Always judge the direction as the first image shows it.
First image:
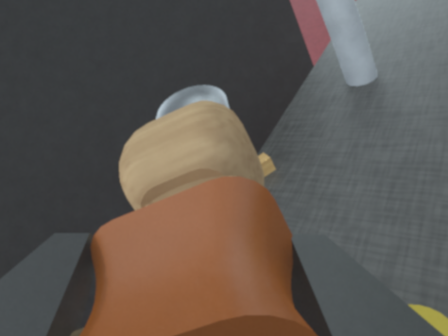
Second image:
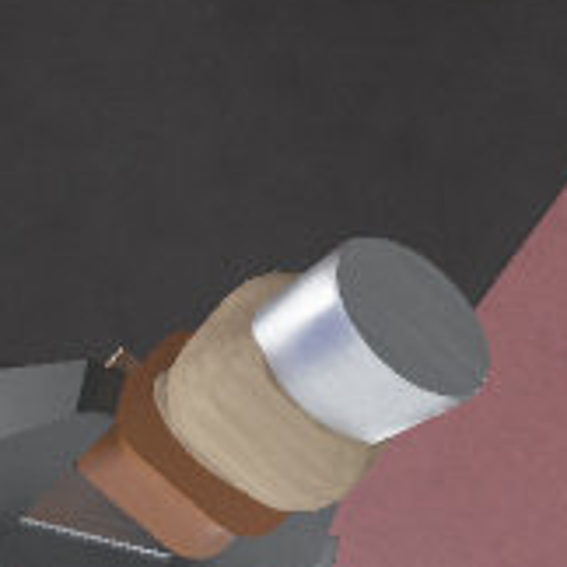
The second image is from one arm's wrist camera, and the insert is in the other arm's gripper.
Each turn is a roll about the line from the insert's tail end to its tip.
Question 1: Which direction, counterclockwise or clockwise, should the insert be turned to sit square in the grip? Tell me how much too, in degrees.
Clockwise, 26°
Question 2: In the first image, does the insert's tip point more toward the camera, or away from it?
Away
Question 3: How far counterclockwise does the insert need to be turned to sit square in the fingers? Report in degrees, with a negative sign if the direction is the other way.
-26
